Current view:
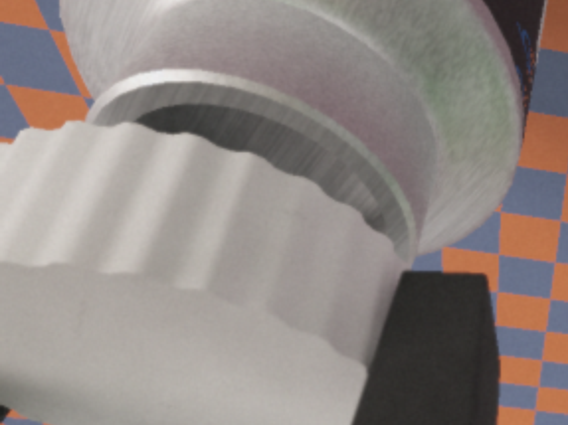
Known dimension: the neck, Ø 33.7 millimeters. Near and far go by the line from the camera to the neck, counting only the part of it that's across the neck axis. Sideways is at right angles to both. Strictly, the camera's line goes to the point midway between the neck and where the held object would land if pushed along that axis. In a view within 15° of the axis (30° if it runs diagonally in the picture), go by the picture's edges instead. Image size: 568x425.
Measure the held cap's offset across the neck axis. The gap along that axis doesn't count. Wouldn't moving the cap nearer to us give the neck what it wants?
No
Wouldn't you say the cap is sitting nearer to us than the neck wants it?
Yes
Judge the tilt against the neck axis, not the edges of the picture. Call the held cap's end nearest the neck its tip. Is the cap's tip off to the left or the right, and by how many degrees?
The left, 4.4°
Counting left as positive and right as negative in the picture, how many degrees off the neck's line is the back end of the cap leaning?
-4.4°
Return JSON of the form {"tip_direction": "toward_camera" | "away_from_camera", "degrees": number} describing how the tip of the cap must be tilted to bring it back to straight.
{"tip_direction": "away_from_camera", "degrees": 5.4}
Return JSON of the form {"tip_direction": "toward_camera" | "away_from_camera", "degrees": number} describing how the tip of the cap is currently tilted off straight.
{"tip_direction": "toward_camera", "degrees": 5.4}
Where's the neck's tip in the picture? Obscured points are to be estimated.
[258, 215]
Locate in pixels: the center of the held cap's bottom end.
[222, 275]
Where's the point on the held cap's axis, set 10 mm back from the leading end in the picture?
[191, 361]
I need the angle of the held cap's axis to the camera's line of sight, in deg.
59.1
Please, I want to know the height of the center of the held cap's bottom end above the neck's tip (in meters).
0.0100
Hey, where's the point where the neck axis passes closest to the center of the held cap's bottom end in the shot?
[227, 282]
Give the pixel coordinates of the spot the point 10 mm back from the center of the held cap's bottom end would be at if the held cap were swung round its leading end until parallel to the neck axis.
[184, 353]
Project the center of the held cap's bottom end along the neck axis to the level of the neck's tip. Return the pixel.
[254, 208]
